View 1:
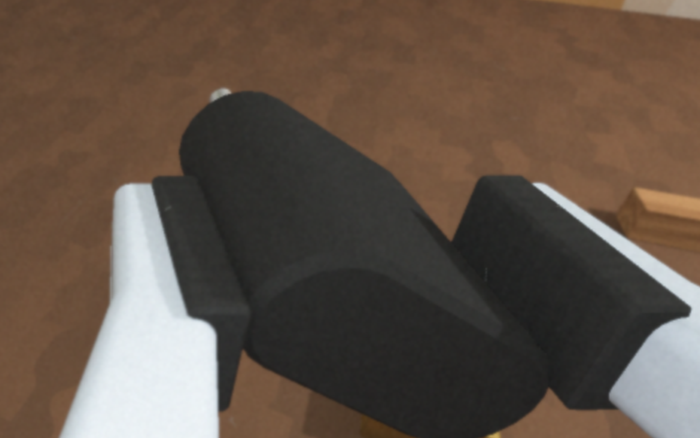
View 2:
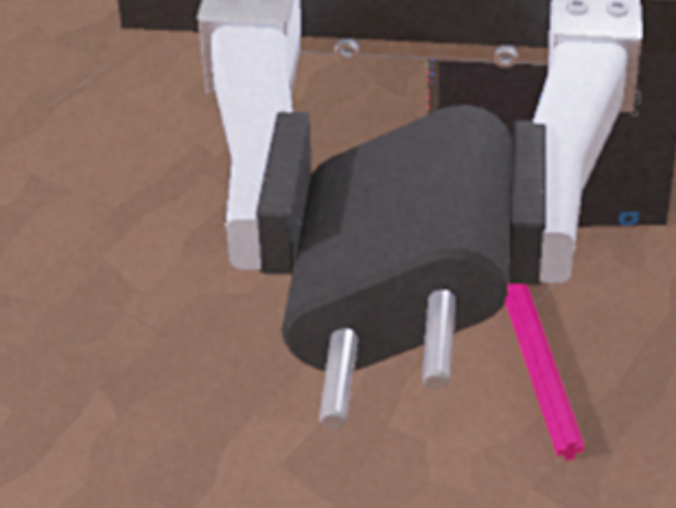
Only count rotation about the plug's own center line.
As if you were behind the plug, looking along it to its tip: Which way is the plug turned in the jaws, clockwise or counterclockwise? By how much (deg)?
Clockwise, 31°
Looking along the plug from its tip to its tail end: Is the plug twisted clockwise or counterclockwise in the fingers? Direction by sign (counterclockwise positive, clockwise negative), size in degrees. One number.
31
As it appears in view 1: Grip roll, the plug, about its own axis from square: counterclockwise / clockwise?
Clockwise
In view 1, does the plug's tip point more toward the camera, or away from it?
Away
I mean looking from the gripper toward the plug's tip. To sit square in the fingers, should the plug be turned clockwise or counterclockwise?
Counterclockwise
